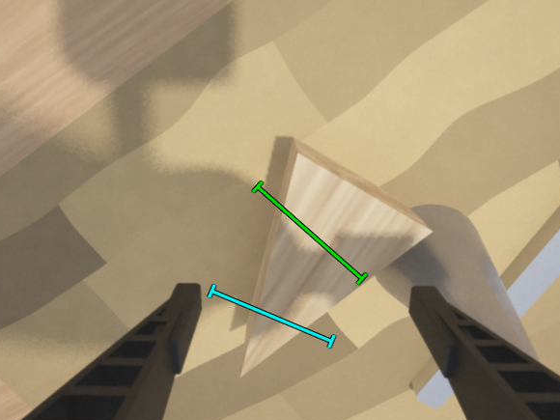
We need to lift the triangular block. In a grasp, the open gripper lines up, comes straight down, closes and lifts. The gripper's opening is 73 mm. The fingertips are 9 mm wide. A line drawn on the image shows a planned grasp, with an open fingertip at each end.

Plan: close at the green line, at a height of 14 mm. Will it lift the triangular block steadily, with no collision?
Yes.
